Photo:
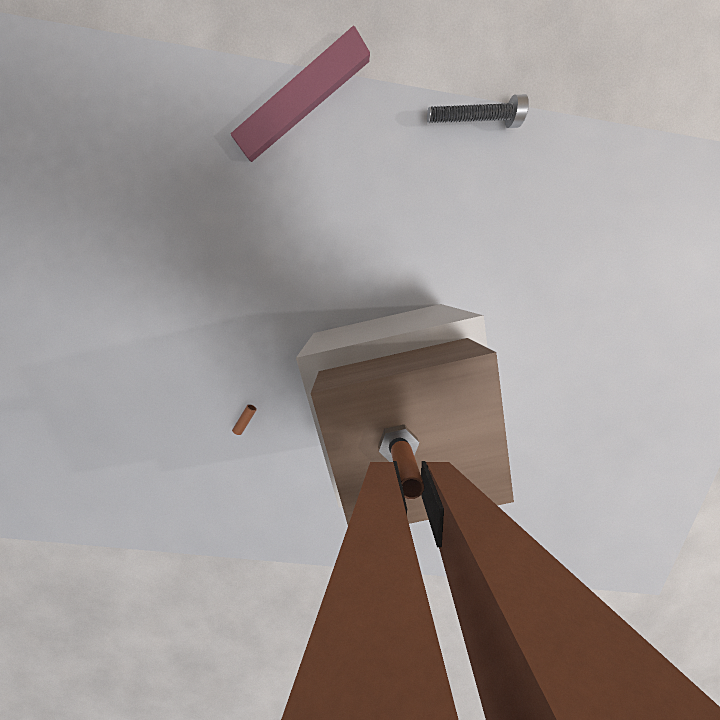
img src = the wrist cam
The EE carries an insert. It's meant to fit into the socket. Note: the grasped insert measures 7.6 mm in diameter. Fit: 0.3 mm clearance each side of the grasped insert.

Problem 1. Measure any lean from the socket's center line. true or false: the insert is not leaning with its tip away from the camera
false
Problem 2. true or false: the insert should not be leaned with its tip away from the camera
true
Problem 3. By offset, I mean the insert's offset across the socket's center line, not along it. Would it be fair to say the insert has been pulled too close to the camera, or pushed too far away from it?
pulled
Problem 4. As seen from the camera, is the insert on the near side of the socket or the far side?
near
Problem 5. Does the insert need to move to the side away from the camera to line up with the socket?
Yes
